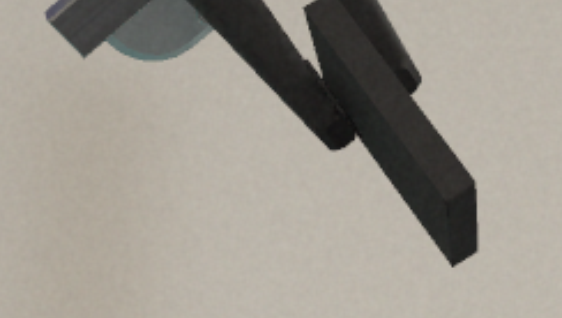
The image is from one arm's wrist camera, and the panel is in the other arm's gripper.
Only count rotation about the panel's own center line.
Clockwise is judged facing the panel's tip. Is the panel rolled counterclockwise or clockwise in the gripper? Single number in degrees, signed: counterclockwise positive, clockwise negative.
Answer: -13
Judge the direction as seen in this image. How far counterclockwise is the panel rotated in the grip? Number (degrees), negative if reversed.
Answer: -13
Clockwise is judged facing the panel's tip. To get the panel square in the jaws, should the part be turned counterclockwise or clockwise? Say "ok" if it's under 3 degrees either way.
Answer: counterclockwise
